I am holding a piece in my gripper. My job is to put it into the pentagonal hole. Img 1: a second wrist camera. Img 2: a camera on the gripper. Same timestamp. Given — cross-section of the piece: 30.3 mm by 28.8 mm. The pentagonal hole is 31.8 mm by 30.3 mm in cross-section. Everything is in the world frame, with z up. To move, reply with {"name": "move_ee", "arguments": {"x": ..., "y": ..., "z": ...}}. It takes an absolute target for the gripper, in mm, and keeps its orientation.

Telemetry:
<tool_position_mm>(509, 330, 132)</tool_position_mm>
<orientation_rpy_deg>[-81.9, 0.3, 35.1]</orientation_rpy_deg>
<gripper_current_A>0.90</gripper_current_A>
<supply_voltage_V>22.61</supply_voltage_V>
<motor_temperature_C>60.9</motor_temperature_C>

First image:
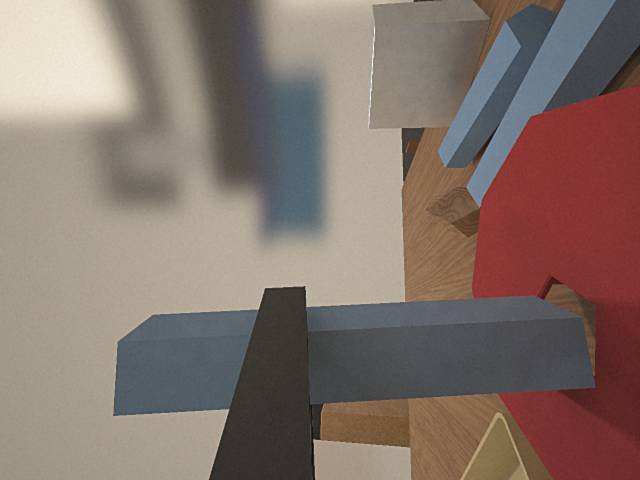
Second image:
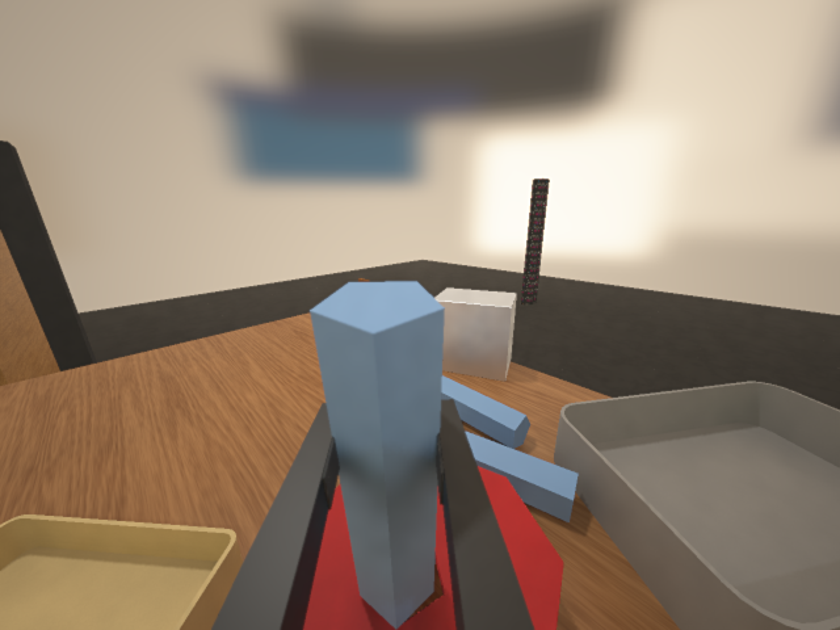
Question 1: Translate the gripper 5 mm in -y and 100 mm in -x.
{"name": "move_ee", "arguments": {"x": 409, "y": 325, "z": 132}}
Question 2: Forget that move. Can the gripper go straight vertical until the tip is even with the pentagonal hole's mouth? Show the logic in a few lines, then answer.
Now at (509, 330, 132)
Move by (0, 0, -2)
x: 509 + 0 = 509
y: 330 + 0 = 330
z: 132 - 2 = 130
Answer: {"name": "move_ee", "arguments": {"x": 509, "y": 330, "z": 130}}
